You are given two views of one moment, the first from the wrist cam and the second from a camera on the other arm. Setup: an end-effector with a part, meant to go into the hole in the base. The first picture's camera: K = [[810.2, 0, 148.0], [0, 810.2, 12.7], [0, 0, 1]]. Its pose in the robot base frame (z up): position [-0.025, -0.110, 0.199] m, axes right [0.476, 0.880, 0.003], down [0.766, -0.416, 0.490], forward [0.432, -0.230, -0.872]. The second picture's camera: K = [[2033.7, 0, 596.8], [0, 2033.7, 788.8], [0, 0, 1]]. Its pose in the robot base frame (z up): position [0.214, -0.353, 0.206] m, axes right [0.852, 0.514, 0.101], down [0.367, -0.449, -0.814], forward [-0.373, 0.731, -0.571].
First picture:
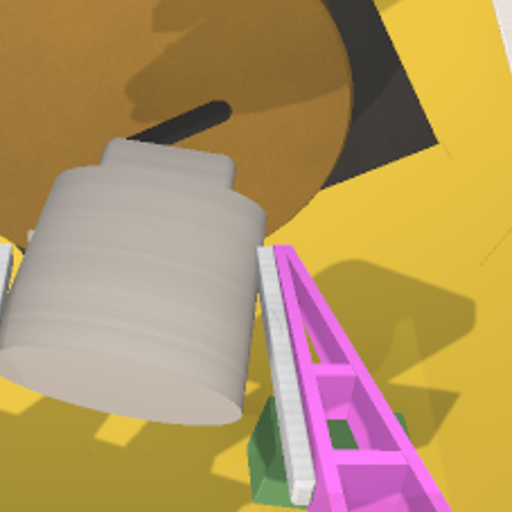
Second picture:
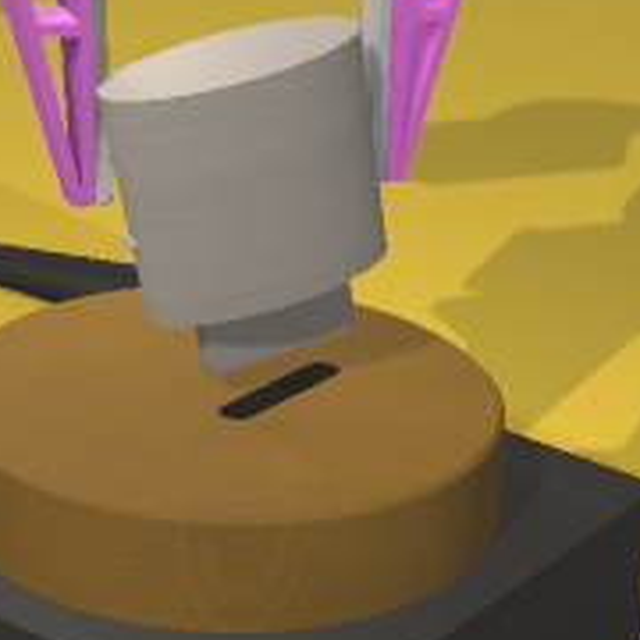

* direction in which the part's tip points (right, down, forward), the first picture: [0.21, -0.57, 0.79]
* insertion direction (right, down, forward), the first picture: [0.00, -0.49, 0.87]
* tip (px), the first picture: [171, 153]
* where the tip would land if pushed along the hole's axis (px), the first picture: [170, 130]
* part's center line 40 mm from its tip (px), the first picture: [111, 376]
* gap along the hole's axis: 6.3 mm
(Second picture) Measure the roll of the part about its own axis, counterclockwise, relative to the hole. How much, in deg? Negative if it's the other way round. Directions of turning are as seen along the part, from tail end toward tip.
-30
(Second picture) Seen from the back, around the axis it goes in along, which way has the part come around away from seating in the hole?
Clockwise
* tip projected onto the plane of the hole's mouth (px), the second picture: [280, 388]
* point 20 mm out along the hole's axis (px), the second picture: [282, 249]
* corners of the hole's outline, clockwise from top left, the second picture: [211, 411], [317, 360], [346, 370], [240, 422]
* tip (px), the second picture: [280, 345]
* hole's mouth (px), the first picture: [169, 132]
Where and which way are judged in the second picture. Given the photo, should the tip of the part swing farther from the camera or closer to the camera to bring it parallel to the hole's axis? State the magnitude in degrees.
closer, 11°
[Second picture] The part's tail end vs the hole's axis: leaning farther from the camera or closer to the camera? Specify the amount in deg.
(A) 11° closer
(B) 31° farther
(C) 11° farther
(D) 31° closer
A
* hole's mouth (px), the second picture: [280, 390]
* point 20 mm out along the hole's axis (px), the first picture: [172, 213]
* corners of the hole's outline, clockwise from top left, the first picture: [104, 147], [223, 96], [235, 117], [118, 167]
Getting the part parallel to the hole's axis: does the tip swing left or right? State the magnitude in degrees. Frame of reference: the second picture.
left, 9°
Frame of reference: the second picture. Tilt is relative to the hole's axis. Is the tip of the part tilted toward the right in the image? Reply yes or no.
yes
